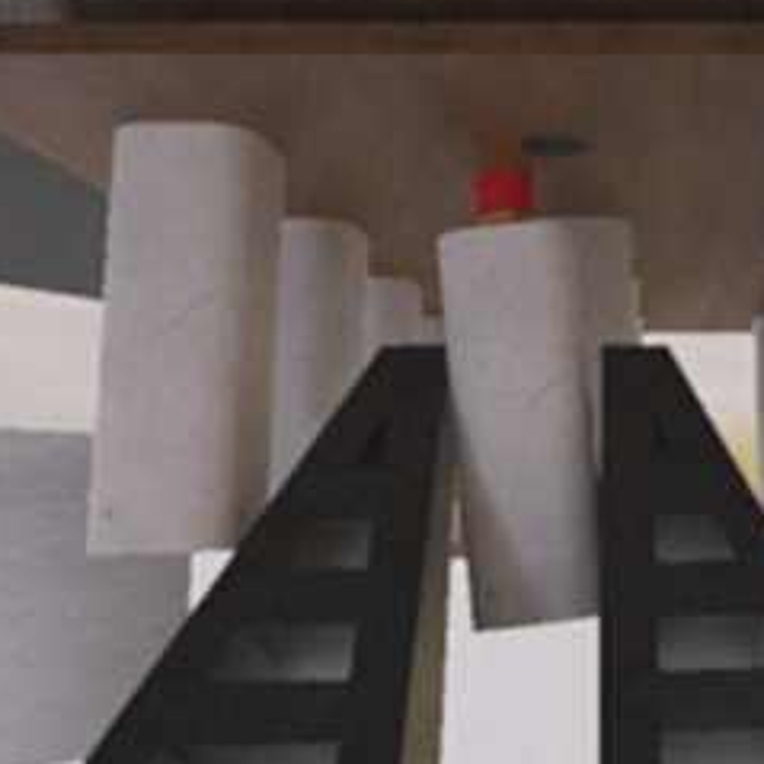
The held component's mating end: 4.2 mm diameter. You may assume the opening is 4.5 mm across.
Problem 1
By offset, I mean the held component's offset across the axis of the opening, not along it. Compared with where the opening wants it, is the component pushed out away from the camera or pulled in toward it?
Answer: Pushed out
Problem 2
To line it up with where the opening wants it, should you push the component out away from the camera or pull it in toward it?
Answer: Pull in
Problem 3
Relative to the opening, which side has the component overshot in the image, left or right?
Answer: Left
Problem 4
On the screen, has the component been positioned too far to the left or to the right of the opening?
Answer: It has been positioned too far to the left.
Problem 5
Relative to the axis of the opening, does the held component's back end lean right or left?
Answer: right
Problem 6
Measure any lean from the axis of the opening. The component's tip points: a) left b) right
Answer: a
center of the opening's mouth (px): (554, 145)
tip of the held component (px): (501, 175)
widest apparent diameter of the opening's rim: 69 px
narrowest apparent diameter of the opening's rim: 21 px
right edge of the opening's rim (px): (588, 146)
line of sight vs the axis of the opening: 73 deg
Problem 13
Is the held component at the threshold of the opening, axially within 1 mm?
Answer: yes
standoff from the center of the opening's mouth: 0 mm
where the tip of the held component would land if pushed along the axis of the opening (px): (501, 170)
